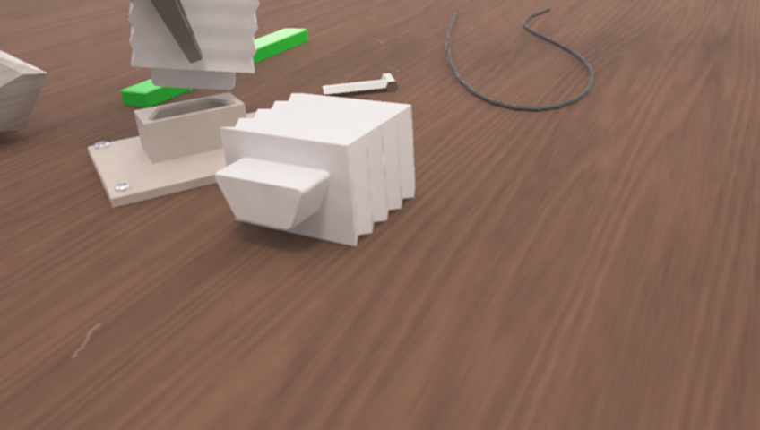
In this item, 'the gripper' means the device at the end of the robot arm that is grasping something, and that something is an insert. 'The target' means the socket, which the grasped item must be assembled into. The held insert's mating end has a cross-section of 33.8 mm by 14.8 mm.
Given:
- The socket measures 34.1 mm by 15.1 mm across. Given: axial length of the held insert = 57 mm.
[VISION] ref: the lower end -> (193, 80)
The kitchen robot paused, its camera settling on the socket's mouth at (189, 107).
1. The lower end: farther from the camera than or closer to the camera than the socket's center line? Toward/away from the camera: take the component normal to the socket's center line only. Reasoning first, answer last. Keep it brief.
Lower end at (193, 80), socket at (189, 107)
Gap along the axis ≈ 7.5 mm
Pushed straight in, it lands at (196, 97)
Its miss has a component of 9.2 px farther from the camera
Scale that way ≈ 0.64 px/mm
Offset = 9.2 / 0.64 = 14.4 mm
=> farther

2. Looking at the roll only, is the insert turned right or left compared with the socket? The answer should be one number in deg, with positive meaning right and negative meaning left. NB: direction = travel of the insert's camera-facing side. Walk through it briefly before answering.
Across its lower end, its midline runs from (154, 78) to (231, 81)
Matched to the socket, that would run from (155, 82) to (229, 77)
So it's rolled about 15° left
=> -15

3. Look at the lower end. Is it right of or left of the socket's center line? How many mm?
3.8 mm right

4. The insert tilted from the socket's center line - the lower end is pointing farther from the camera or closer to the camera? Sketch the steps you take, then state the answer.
If it were straight, the insert would be seen about 76° from end-on
It's seen about 61° from end-on
Its tail end leans 76 - 61 = 15° closer to the camera, so its lower end points farther from the camera
=> farther
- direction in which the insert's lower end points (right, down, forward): [-0.17, 0.77, 0.62]
